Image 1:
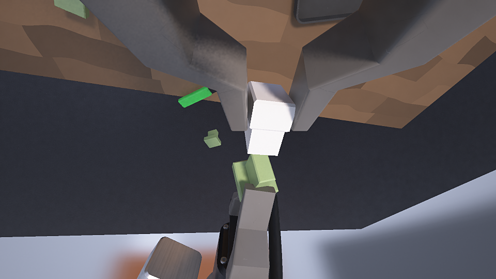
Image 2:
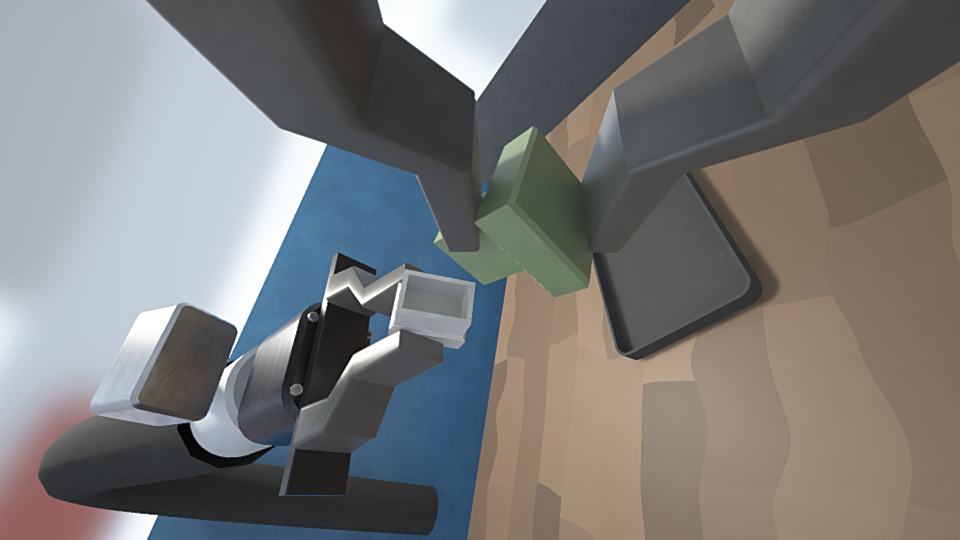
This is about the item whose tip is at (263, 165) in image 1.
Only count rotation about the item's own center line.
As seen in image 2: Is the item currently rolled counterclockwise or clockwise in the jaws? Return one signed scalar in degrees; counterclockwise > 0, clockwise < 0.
-19
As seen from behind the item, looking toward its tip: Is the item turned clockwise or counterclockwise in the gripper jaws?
Clockwise
